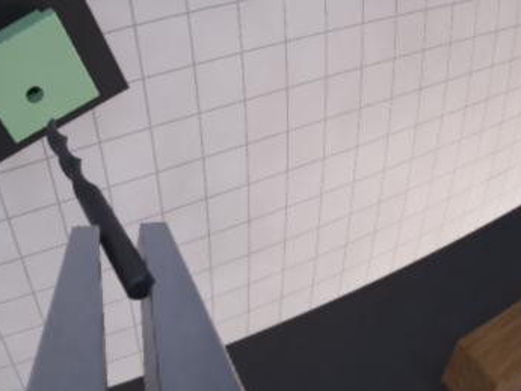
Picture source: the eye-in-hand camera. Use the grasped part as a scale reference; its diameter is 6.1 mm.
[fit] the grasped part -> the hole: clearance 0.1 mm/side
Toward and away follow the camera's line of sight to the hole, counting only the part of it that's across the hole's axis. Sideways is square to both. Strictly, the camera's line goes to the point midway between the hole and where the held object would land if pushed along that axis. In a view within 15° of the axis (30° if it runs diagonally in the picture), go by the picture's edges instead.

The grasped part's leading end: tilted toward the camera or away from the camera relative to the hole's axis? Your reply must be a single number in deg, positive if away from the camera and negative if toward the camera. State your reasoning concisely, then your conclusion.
If it were straight, the grasped part would be seen about 27° from end-on
It's seen about 26° from end-on
Its back end leans 27 - 26 = 1° toward the camera, so its leading end points away from the camera
Answer: 1
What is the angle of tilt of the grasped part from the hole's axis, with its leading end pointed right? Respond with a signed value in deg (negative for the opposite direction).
-1
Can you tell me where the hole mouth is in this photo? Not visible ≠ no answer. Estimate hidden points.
(34, 94)
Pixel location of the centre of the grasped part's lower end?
(50, 127)
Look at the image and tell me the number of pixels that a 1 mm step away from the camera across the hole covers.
2.6
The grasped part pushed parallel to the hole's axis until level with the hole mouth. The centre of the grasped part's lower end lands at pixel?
(35, 96)
